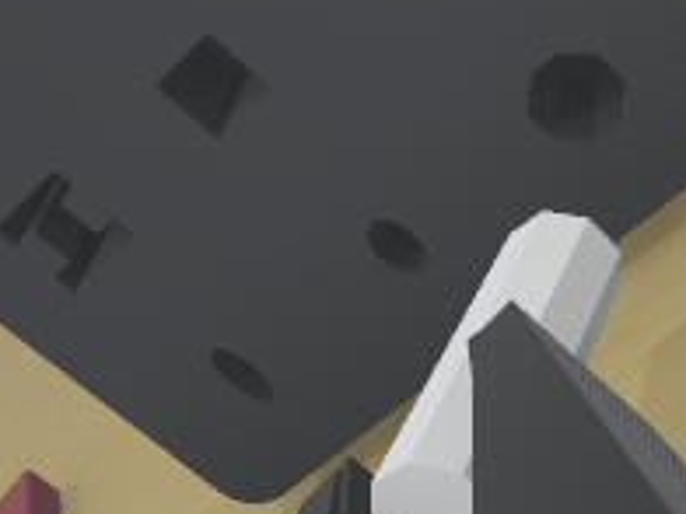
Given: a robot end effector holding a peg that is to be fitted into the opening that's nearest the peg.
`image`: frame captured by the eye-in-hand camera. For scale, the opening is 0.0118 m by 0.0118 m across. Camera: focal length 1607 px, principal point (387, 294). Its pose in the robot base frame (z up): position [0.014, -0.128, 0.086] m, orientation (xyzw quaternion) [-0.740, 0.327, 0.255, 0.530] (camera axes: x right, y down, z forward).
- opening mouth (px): (575, 98)
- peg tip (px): (564, 262)
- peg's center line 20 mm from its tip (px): (508, 376)
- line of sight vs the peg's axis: 36°
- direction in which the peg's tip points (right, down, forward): [0.35, -0.54, 0.76]
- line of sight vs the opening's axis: 27°
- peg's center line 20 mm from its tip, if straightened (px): (556, 379)
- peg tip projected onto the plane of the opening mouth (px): (575, 98)
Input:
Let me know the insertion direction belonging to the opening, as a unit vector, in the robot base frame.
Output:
[0.48, 0.88, 0.00]
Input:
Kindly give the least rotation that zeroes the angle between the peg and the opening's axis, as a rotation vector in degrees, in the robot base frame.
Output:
[8, -4, 10]
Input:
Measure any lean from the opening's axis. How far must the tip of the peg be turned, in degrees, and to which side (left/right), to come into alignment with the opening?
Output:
13 degrees, left
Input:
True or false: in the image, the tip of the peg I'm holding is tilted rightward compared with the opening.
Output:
True
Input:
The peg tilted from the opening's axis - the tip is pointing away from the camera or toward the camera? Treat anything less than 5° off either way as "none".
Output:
none
